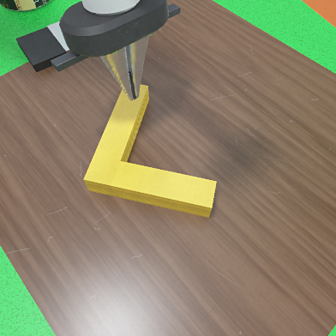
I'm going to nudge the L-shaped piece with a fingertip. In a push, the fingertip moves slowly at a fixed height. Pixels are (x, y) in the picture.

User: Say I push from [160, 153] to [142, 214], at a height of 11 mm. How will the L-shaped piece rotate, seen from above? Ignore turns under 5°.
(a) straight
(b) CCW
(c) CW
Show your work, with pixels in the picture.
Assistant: In the picture, it goes mostly down.
The center of mass is at [137, 156].
The push's line passes right of the center of mass.
Pushing down, right of the center of mass, turns it clockwise.
Answer: c
